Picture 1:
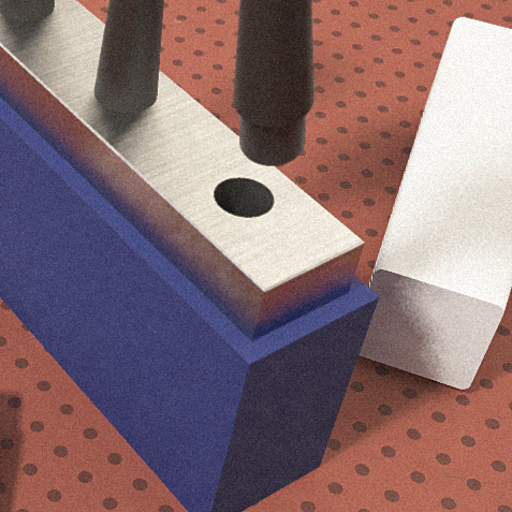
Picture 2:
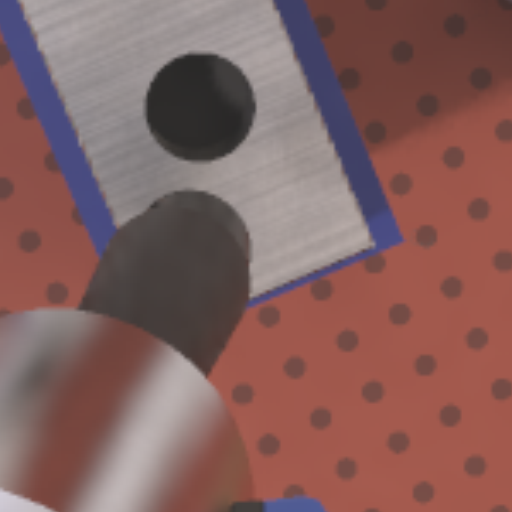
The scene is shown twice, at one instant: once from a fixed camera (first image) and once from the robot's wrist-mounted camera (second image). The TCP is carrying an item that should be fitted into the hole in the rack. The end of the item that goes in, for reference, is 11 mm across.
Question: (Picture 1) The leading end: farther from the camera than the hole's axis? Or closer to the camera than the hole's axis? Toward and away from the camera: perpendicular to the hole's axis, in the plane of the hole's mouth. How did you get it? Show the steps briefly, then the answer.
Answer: Leading end at (272, 143), hole at (243, 197)
Gap along the axis ≈ 21.6 mm
Pushed straight in, it lands at (250, 235)
Its miss has a component of 36.3 px closer to the camera
Scale that way ≈ 3.55 px/mm
Offset = 36.3 / 3.55 = 10.2 mm
So: Closer
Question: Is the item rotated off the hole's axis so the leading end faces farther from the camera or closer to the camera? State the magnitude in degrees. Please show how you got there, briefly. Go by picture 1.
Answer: If it were straight, the item would be seen about 52° from end-on
It's seen about 43° from end-on
Its rear end leans 52 - 43 = 9° closer to the camera, so its leading end points farther from the camera
So: Farther, 9°
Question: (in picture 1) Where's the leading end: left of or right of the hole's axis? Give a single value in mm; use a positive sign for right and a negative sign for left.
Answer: 2.8
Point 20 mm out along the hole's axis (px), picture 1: (262, 112)
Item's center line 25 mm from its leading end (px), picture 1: (275, 32)
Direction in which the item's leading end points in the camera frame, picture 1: [0.16, 0.59, 0.80]
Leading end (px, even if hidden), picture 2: (192, 246)
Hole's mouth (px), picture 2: (200, 107)
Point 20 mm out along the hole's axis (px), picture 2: (212, 131)
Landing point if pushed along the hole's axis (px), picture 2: (181, 206)
